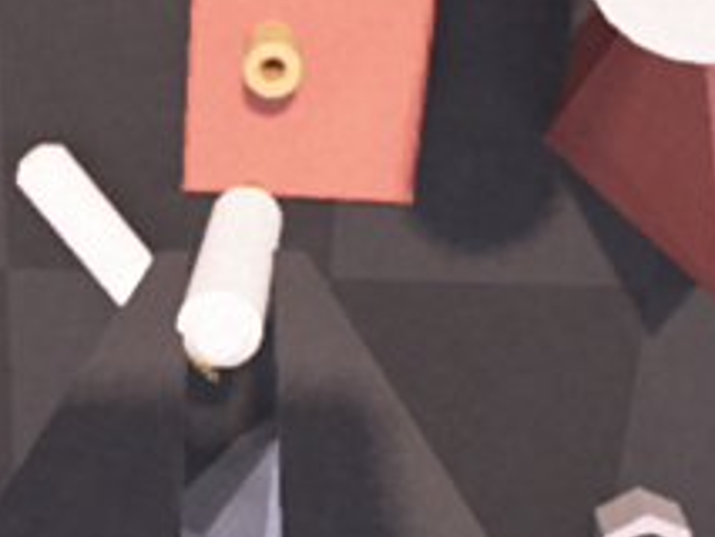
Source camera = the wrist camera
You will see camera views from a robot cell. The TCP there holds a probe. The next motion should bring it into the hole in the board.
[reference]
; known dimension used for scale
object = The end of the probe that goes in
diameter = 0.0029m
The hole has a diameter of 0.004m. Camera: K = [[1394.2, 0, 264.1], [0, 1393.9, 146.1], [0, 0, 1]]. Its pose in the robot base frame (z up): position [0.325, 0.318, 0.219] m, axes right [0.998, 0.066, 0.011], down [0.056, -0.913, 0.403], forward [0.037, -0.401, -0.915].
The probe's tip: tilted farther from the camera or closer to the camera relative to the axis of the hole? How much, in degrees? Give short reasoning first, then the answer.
If it were straight, the probe would be seen about 25° from end-on
It's seen about 20° from end-on
Its back end leans 25 - 20 = 5° closer to the camera, so its tip points farther from the camera
So: farther, 5°

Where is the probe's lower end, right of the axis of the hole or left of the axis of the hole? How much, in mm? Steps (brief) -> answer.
Tip at x=256, y=179, hole at x=273, y=71
Gap along the axis ≈ 12.7 mm
Pushed straight in, it lands at x=255, y=146
Its miss has a component of 19.3 px left
Scale that way ≈ 6.33 px/mm
Offset = 19.3 / 6.33 = 3.0 mm
So: left, 3.0 mm

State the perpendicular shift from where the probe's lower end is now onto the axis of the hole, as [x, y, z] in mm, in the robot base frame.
[1.9, 12.9, 0.0]

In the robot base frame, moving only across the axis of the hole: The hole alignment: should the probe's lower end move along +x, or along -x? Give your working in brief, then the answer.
Move right ≈ 3.0 mm, along [1.00, 0.09, 0.00]
Move farther from the camera ≈ -12.7 mm, along [0.09, -1.00, 0.00]
x: 3.0 × 1.0 + -12.7 × 0.09 = 1.9 mm
So: +x

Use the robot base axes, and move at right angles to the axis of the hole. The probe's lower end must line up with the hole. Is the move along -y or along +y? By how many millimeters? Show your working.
Move right ≈ 3.0 mm, along [1.00, 0.09, 0.00]
Move farther from the camera ≈ -12.7 mm, along [0.09, -1.00, 0.00]
y: 3.0 × 0.09 + -12.7 × -1.0 = 13.0 mm
So: +y, 13.0 mm

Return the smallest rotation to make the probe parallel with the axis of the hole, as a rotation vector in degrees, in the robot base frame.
[6, 5, 0]

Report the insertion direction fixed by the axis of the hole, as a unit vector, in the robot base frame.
[0.00, 0.00, -1.00]

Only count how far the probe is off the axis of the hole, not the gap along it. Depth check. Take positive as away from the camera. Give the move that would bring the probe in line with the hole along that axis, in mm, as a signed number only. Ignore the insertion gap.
-12.7

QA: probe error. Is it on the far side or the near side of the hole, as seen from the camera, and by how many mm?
Far side, 12.7 mm
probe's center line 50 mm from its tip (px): x=221, y=319
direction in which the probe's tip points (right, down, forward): [0.08, -0.31, 0.95]
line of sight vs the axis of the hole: 21°
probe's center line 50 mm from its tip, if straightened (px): x=258, y=358
